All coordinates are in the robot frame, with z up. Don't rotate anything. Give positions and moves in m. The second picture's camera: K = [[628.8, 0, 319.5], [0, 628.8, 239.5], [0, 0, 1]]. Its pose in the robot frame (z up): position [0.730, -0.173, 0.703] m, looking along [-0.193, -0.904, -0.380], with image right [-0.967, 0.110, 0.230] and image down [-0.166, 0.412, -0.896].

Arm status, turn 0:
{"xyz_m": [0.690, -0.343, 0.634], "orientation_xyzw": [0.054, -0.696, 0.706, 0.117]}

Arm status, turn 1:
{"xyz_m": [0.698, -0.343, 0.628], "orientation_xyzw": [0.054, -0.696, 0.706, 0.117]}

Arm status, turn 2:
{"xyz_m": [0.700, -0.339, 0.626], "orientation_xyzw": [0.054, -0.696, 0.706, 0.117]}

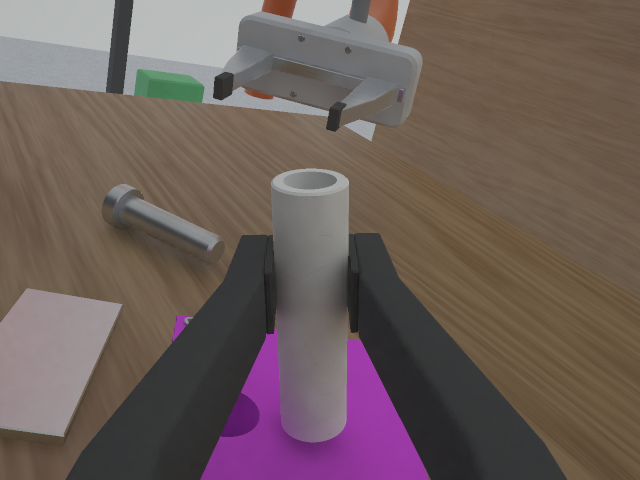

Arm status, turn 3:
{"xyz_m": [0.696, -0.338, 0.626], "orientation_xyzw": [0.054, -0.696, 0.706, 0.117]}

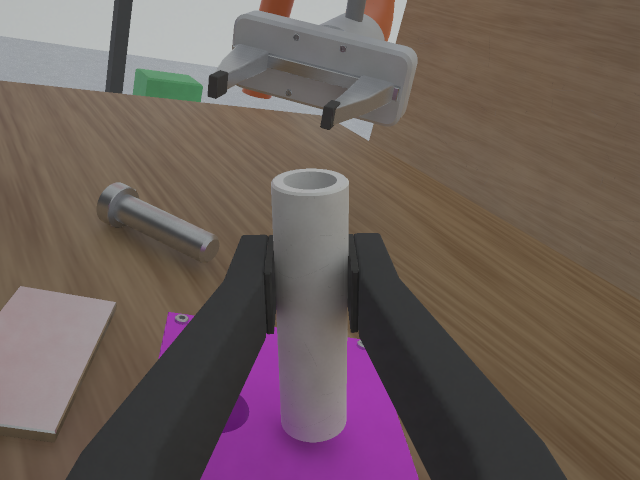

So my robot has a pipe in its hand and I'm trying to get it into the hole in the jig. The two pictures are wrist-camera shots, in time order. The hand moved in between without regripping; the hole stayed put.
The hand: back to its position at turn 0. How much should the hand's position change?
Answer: [-0.006, -0.005, 0.008]
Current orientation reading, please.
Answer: [0.054, -0.696, 0.706, 0.117]
